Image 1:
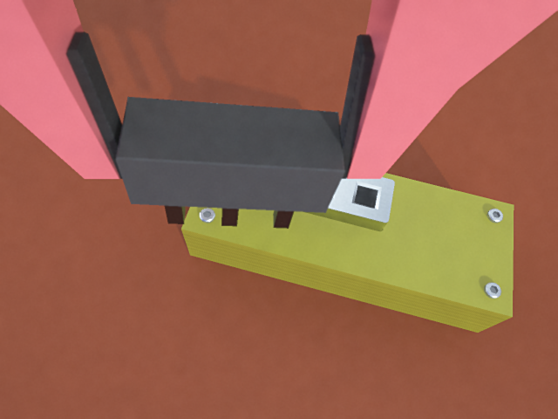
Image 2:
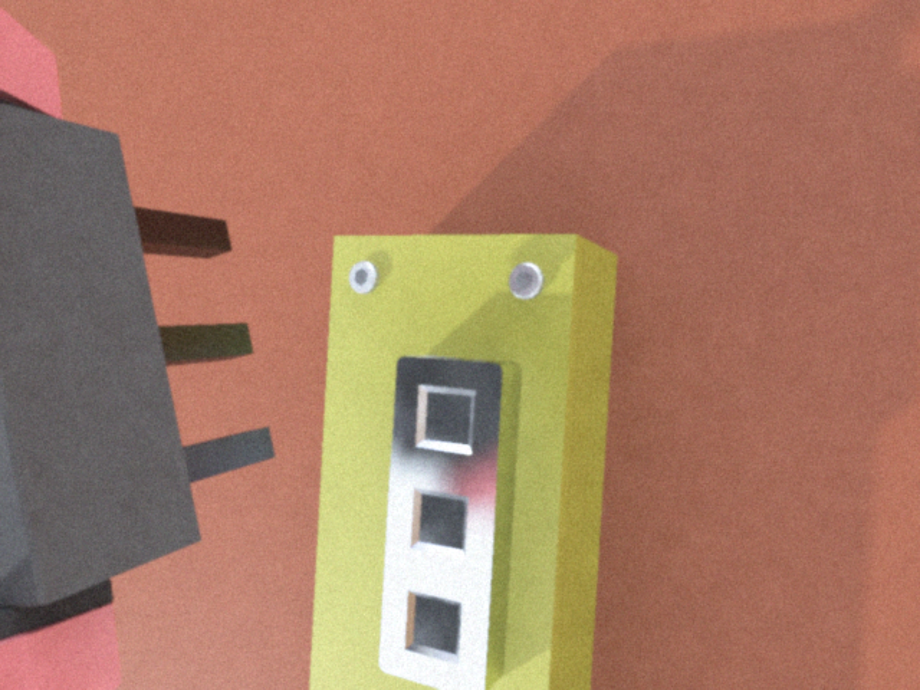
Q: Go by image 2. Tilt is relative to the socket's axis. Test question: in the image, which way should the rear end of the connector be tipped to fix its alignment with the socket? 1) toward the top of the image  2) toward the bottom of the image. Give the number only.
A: 1
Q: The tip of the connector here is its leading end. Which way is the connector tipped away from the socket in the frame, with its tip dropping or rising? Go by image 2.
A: rising
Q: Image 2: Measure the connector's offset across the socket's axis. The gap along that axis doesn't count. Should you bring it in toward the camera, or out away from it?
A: In toward the camera
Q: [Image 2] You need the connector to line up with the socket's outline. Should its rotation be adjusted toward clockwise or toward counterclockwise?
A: It should be adjusted toward clockwise.
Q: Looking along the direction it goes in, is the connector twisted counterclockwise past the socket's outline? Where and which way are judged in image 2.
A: Yes.
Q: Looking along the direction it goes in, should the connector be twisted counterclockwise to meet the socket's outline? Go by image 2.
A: No.
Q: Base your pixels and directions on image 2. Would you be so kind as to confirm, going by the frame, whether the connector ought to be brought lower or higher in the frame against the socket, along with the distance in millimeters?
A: Lower, 24.2 mm
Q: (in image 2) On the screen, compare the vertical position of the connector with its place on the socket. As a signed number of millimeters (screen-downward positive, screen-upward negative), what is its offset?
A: -24.2 mm
